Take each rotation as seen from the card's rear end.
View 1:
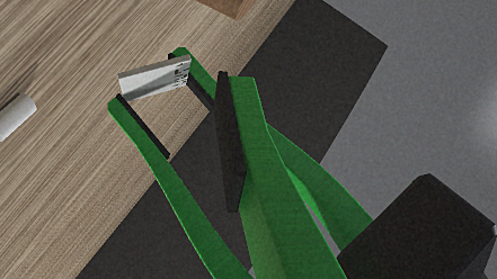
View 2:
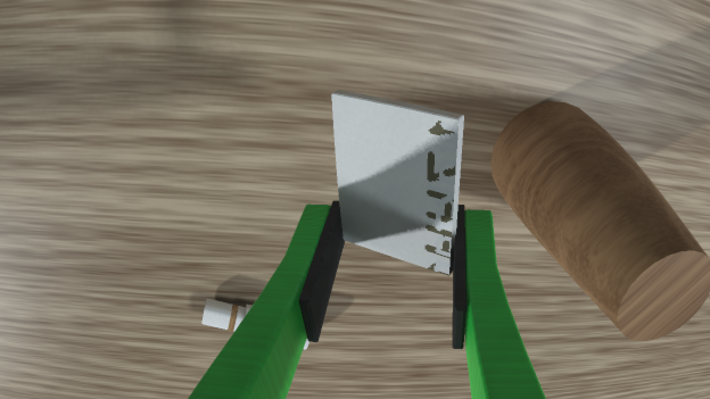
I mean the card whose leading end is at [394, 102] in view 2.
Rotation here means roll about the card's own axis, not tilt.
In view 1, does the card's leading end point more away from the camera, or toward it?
toward
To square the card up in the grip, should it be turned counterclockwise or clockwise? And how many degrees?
24° clockwise
